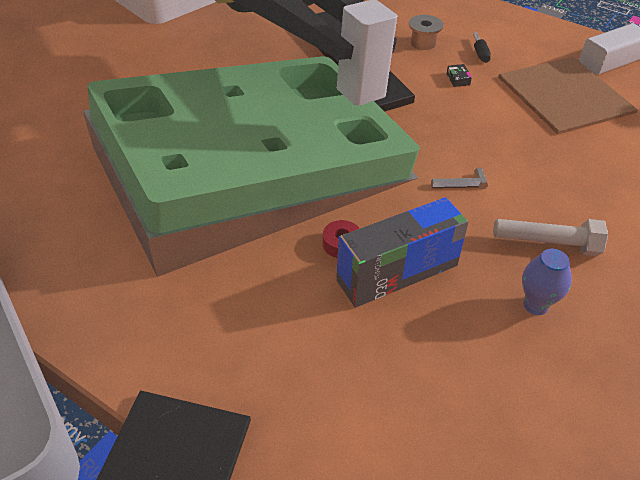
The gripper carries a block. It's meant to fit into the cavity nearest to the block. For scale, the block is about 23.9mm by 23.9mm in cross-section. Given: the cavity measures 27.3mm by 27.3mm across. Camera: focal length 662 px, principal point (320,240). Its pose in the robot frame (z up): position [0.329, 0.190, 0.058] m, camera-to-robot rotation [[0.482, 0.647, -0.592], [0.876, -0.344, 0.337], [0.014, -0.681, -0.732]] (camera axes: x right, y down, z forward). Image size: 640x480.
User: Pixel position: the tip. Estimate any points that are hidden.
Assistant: (361,92)
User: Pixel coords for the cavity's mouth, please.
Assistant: (361,129)
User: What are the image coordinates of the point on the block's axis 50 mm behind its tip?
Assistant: (369,16)
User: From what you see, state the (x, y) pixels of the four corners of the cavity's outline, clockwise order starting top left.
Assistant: (334,121), (367,116), (388,137), (354,143)
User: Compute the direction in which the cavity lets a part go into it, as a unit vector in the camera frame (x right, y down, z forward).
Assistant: [-0.17, 0.73, 0.66]
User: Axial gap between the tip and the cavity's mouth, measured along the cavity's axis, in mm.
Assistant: 38.2 mm
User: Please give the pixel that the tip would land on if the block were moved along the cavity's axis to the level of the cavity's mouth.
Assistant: (349,143)
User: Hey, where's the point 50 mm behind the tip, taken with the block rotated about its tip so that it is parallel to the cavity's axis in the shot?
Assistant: (379,15)
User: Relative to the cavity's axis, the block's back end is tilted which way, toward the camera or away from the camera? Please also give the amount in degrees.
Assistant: toward, 5°
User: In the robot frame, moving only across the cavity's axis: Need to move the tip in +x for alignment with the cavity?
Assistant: no
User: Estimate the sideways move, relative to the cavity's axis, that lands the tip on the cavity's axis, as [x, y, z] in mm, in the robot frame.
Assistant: [-12.0, 16.7, -2.9]
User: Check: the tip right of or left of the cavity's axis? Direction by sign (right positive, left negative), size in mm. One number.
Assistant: -5.7
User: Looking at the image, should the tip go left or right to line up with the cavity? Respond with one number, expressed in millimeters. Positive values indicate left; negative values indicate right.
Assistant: -5.7
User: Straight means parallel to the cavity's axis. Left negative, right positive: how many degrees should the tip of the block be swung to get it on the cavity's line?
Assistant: -6°
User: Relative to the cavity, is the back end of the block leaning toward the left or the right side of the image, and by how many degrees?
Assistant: Toward the left side, 6 degrees
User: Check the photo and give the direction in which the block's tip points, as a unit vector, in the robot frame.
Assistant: [0.00, -0.05, -1.00]
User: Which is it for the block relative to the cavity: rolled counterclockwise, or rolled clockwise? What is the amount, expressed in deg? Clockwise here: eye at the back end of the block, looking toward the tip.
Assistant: counterclockwise, 3°
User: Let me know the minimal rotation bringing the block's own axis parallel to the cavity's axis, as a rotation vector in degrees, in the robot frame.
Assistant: [-7, 0, 0]
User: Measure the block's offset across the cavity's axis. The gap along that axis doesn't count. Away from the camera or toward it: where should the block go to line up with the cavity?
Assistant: Away from it
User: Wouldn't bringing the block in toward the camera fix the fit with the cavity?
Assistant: No
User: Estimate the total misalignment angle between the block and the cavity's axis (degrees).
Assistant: 7°
